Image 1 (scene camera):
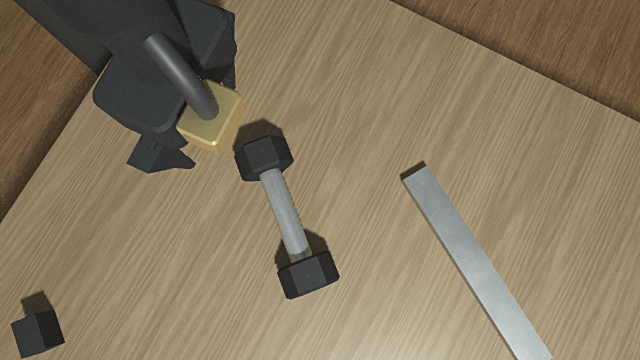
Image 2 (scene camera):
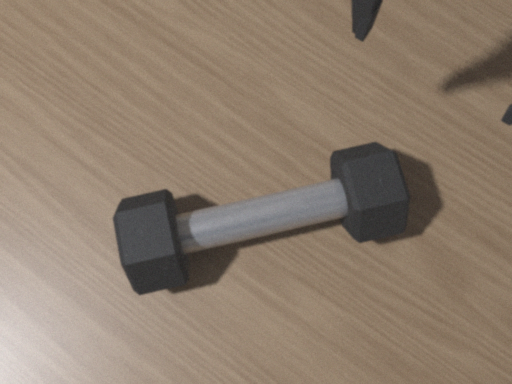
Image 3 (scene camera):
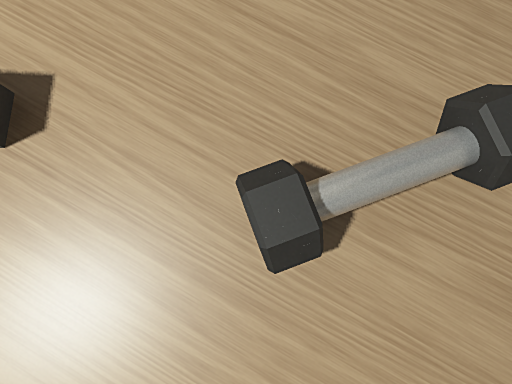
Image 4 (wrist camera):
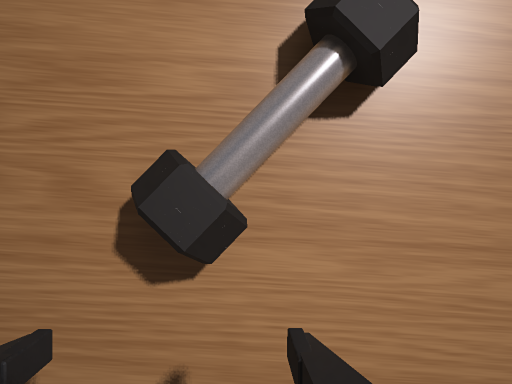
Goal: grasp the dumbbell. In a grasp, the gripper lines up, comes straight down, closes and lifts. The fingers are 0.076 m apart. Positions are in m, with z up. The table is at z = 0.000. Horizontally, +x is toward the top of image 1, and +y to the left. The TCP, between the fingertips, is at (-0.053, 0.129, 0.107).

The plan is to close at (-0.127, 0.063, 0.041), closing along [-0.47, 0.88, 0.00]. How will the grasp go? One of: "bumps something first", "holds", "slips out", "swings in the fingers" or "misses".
misses
